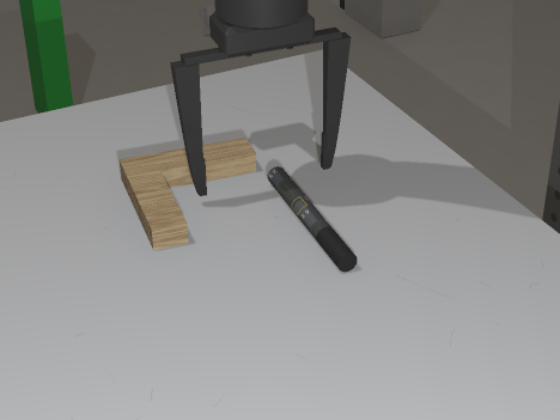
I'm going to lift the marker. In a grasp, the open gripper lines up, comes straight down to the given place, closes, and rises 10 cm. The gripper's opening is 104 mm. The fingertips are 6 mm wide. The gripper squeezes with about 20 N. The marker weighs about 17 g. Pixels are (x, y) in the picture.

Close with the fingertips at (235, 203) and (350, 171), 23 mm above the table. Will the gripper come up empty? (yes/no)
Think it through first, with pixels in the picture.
Way in: clear.
Between the pads: nothing. They close 7 mm short of it.
Answer: yes
